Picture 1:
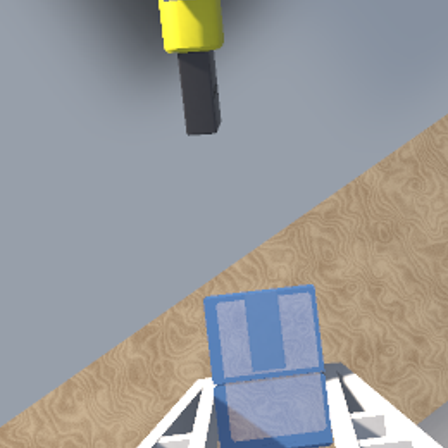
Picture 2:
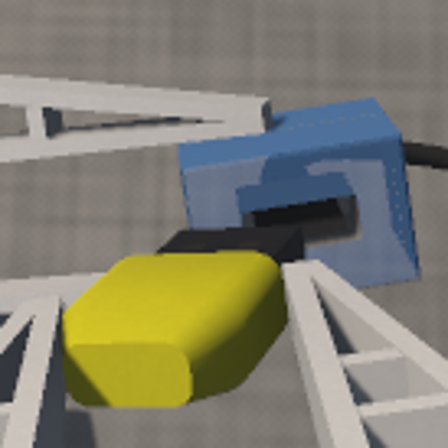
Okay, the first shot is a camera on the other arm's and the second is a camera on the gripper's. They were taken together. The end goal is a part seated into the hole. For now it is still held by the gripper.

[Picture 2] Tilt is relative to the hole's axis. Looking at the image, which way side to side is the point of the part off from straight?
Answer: Right

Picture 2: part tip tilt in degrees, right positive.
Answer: 20.6

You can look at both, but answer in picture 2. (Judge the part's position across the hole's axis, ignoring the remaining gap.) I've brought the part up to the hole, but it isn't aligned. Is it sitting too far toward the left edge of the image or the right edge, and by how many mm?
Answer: The left edge, 7.7 mm

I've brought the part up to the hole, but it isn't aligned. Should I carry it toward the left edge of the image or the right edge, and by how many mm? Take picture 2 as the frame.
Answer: The right edge, 7.7 mm

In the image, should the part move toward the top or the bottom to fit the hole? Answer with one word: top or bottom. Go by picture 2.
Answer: bottom

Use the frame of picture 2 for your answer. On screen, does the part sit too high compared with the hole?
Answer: Yes

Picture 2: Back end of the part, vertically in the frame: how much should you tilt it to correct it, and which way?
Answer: 4.6°, up
